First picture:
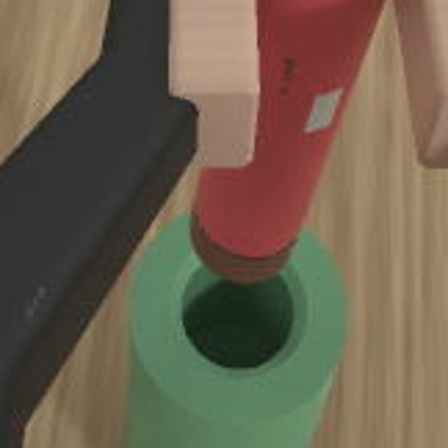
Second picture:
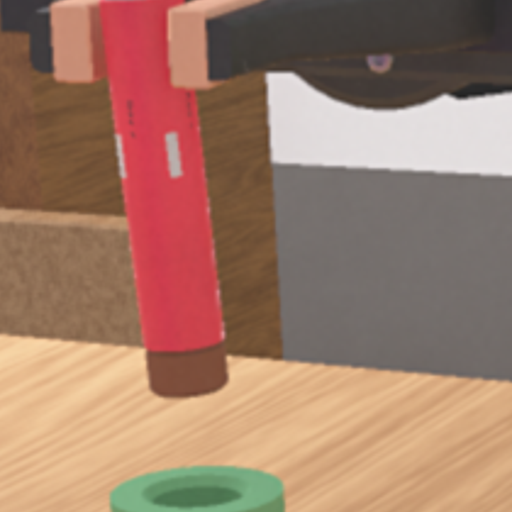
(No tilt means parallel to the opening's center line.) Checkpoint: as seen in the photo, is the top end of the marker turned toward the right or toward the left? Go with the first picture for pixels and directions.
right
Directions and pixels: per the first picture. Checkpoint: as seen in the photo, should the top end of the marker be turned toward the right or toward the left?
left
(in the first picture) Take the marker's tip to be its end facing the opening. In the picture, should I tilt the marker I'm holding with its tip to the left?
No
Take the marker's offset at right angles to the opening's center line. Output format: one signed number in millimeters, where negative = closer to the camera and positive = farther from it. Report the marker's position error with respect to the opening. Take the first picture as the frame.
1.5
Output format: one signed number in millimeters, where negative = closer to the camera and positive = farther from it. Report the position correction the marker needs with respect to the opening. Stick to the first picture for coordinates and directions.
-1.5
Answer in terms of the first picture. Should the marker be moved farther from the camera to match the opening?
No
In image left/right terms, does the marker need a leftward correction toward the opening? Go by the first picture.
No
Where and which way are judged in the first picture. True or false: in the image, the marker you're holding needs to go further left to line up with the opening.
False
